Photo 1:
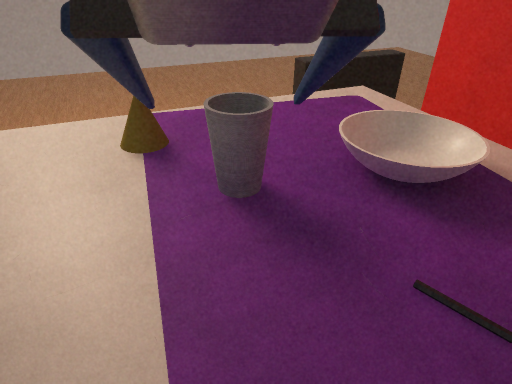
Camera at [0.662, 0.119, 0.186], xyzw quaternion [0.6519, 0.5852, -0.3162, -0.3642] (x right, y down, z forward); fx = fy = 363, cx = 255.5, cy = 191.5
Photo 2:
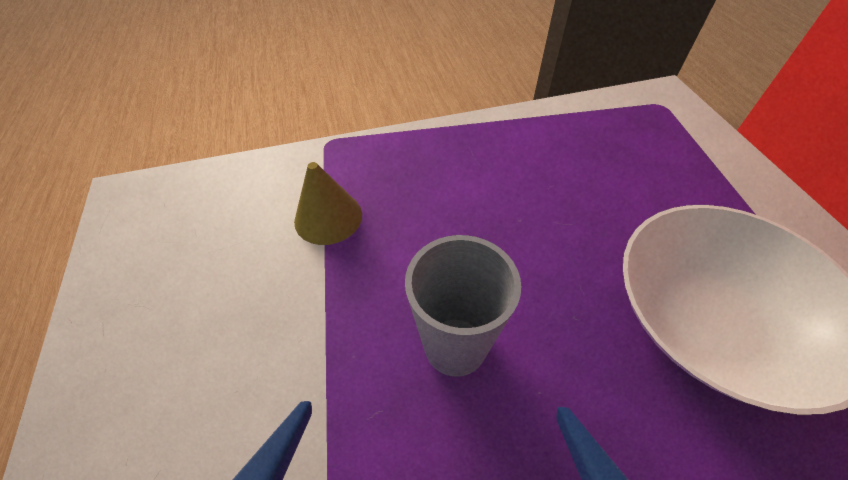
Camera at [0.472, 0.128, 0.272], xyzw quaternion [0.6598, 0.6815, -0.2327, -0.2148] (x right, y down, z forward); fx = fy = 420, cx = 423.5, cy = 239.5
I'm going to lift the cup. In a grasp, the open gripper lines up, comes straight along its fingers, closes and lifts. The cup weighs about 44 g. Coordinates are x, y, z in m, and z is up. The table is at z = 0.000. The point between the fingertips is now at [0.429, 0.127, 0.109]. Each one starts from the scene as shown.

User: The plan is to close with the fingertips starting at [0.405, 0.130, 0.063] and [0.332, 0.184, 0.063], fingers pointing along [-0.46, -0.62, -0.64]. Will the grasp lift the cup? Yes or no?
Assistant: No

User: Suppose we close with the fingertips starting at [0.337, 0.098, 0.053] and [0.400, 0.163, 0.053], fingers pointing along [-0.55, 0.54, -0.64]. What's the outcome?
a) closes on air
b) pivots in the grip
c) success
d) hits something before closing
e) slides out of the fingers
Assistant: e

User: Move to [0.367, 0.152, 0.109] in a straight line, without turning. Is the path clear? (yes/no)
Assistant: yes

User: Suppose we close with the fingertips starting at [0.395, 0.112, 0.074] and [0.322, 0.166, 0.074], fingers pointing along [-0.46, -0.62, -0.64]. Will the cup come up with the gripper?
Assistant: Yes

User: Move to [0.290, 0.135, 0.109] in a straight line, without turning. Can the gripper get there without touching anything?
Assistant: Yes

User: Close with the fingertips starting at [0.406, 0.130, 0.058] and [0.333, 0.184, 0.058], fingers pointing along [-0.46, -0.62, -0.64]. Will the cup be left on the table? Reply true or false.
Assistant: true
